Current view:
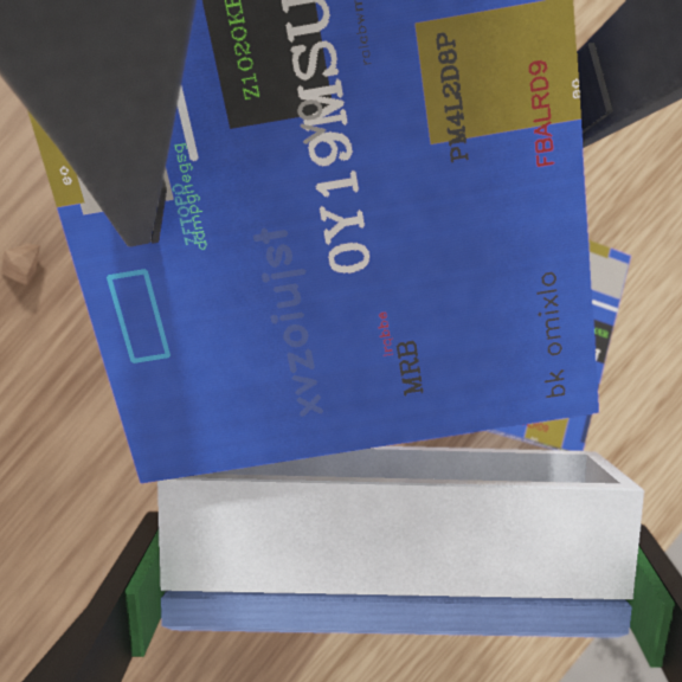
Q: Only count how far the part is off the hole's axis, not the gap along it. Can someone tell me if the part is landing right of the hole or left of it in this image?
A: It's landing left of it.

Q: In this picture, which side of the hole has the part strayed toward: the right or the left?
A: It has strayed toward the left.

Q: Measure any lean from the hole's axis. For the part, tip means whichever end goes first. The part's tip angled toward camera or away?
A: away

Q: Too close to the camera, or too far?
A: Too close.

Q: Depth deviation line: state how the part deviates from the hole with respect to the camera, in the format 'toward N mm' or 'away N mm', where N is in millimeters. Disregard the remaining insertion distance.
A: toward 11.7 mm

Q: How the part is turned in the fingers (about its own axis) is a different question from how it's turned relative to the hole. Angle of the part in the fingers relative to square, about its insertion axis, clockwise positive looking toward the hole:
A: +23°

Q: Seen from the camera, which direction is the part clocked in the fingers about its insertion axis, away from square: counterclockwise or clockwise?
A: clockwise

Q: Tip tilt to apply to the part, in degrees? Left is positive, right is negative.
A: +11°

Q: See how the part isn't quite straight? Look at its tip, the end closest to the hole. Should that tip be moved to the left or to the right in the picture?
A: Left
